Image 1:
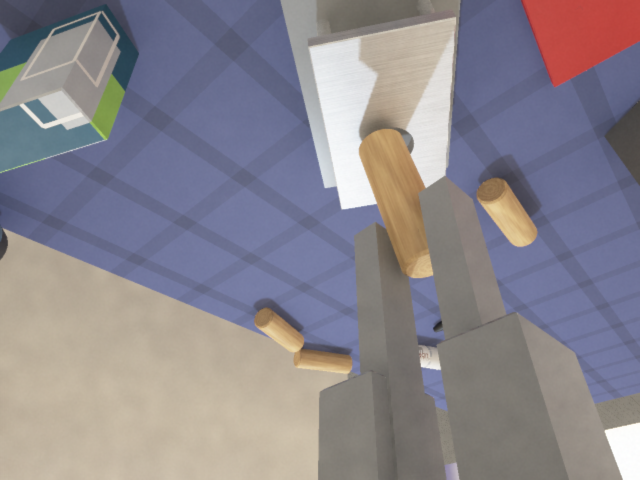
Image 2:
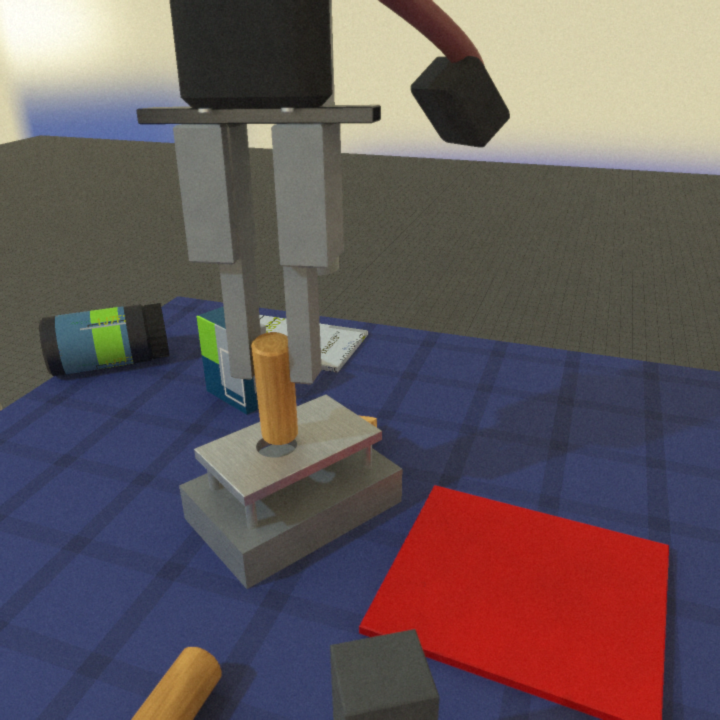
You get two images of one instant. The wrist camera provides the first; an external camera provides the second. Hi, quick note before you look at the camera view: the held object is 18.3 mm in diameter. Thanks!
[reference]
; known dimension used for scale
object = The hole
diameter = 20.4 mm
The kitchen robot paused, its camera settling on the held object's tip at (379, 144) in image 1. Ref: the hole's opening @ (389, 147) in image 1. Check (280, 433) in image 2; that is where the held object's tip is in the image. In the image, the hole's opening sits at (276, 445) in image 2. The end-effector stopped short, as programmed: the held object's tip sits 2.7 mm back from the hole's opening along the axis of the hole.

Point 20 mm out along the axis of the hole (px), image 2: (273, 411)
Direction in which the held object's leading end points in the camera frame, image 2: [-0.01, 0.79, 0.61]
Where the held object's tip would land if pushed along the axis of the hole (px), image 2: (280, 438)
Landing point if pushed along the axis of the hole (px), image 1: (378, 140)
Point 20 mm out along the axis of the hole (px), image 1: (397, 182)
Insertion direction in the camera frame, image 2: [0.01, 0.88, 0.47]
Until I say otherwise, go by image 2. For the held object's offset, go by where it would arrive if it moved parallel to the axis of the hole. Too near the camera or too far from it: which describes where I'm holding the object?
Too far from it.
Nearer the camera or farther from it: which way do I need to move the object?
Nearer the camera.
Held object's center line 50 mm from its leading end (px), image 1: (422, 247)
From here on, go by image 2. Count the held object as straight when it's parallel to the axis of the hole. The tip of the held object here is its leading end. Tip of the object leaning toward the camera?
No
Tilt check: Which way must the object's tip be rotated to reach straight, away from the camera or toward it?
The tip must be rotated 9.7° toward the camera.
